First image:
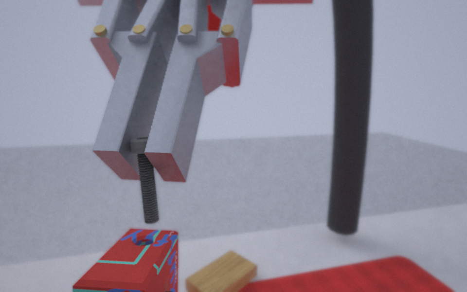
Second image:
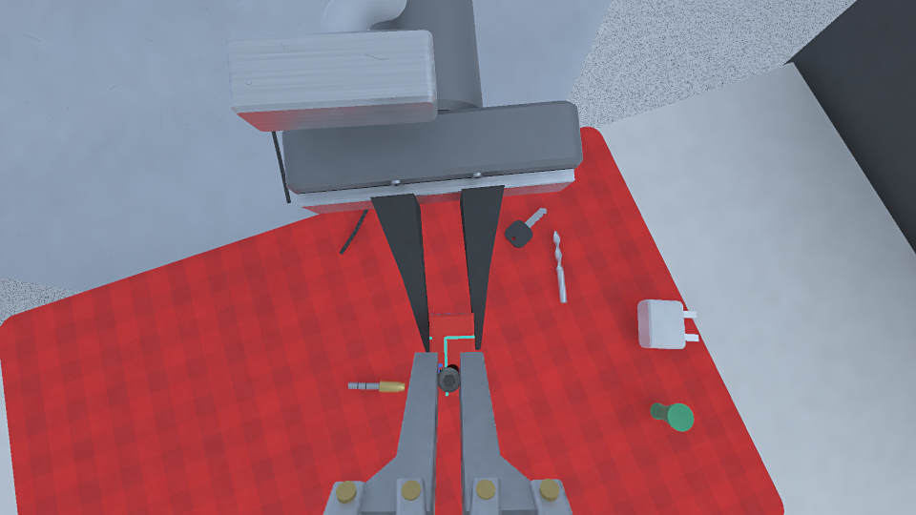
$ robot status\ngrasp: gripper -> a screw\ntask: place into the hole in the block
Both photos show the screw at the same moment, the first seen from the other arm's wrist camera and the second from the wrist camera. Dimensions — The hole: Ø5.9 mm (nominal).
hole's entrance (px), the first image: (144, 240)
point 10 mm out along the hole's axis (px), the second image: (452, 375)
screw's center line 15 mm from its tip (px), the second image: (447, 376)
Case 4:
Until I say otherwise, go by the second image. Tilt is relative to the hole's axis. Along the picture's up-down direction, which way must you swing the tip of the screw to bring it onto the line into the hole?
Upward
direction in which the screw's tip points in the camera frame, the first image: [0.04, 0.98, 0.19]
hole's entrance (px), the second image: (452, 371)
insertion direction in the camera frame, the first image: [-0.03, 0.99, 0.13]
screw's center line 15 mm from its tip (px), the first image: (147, 177)
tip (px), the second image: (445, 373)
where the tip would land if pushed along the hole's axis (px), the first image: (152, 241)
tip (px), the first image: (151, 220)
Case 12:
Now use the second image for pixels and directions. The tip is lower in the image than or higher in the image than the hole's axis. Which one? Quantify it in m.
0.0004 m higher
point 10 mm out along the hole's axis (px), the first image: (143, 212)
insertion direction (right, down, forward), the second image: [-0.02, 0.12, 0.99]
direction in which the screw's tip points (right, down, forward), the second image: [-0.09, 0.19, 0.98]
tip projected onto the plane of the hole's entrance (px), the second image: (445, 370)
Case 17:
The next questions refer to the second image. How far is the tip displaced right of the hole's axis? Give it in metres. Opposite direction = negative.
-0.0029
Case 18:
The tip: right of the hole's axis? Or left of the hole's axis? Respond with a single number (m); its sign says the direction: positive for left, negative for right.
0.0029
